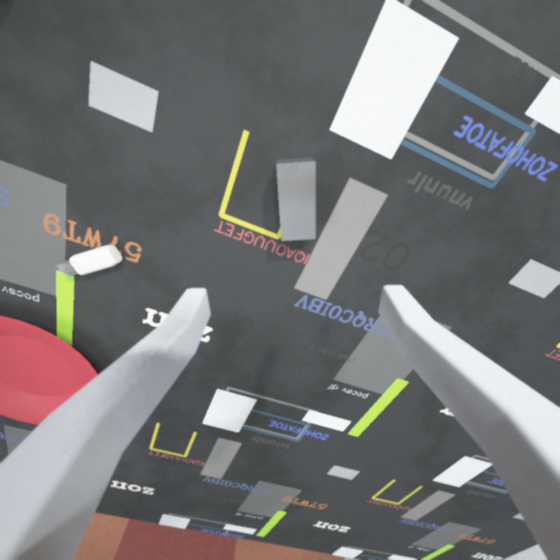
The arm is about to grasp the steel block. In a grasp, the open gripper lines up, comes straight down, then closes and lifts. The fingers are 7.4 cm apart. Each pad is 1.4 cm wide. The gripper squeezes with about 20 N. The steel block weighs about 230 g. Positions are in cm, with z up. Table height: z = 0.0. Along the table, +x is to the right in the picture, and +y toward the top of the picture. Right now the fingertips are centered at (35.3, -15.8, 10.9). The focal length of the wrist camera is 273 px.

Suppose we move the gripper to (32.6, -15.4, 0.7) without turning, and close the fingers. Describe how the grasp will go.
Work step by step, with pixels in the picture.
Open fingertips: (204, 221) and (302, 219)
Their height above the table: 0.7 cm
Way in: a finger hits the steel block at (305, 216).
Answer: A finger hits the steel block on the way in.

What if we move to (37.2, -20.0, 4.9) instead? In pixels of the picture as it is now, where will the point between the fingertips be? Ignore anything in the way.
(316, 303)

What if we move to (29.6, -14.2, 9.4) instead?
(166, 250)
